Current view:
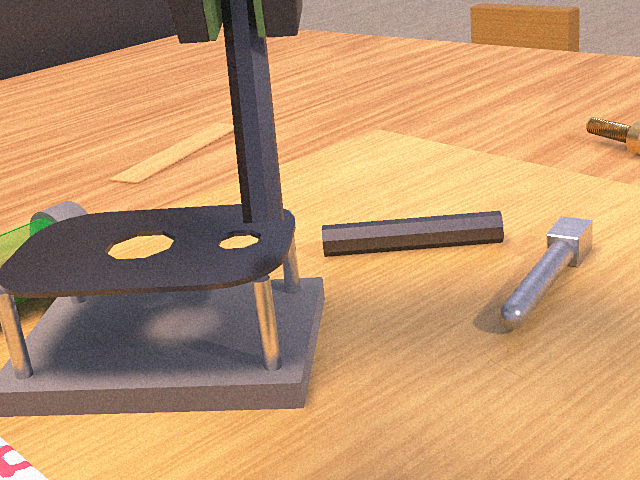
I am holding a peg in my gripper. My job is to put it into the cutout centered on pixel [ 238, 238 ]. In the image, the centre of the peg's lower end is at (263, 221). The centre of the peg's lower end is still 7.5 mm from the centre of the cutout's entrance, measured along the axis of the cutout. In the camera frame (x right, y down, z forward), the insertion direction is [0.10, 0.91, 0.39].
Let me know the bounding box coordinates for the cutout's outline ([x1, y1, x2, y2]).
[217, 230, 258, 247]
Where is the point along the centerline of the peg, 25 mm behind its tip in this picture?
(254, 130)
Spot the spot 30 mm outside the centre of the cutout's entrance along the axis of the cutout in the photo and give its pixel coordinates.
(223, 138)
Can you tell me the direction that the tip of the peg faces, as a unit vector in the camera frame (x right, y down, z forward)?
[0.10, 0.99, 0.05]
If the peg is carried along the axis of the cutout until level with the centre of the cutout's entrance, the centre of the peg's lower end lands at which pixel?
(267, 246)
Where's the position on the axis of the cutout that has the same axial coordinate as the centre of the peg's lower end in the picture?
(234, 214)
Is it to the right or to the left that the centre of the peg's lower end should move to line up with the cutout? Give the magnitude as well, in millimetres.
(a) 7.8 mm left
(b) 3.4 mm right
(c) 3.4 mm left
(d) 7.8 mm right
a
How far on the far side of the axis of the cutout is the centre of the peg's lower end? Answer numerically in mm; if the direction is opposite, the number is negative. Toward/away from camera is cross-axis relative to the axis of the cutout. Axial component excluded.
-8.1
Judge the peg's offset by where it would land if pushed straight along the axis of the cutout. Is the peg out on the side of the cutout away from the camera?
No
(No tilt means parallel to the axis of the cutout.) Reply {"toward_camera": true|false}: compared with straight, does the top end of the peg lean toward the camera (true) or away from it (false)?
{"toward_camera": false}
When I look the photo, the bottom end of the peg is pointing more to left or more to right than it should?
left
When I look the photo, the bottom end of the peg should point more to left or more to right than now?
right
